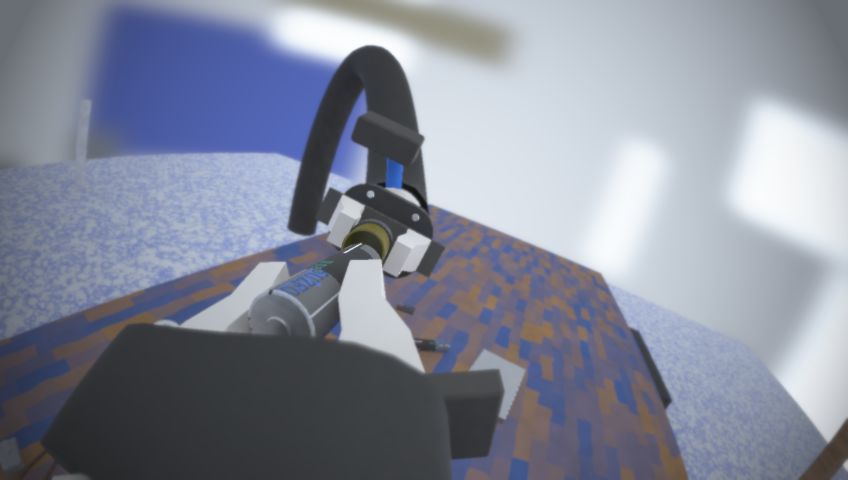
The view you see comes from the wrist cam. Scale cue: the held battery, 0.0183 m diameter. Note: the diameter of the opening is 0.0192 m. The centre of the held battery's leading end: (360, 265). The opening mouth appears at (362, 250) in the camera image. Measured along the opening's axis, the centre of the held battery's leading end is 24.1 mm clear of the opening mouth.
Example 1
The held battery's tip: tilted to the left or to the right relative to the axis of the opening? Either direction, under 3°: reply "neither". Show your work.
Tip at (360, 265)
50 mm back along its center line: (306, 307)
If it were straight, that would be at (328, 309)
The difference has a component of 22.1 px to the left
At about 3.53 px/mm, that's 22.1 / 3.53 = 6.3 mm
Its tail end leans asin(6.3 / 50) = 7° that way, so its tip points to the right
=> Right
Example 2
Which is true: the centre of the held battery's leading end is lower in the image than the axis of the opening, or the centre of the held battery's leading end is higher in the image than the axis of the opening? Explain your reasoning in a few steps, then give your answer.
Tip at (360, 265), opening at (362, 250)
Gap along the axis ≈ 24.1 mm
Pushed straight in, it lands at (369, 253)
Its miss has a component of 2.9 px toward the bottom of the picture
Scale that way ≈ 2.06 px/mm
Offset = 2.9 / 2.06 = 1.4 mm
=> Lower
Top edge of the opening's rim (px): (362, 230)
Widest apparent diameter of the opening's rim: 40 px
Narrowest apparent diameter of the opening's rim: 38 px
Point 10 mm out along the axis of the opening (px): (359, 255)
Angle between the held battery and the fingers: 20°
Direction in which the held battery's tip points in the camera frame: [0.11, -0.15, 0.98]
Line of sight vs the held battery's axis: 22°
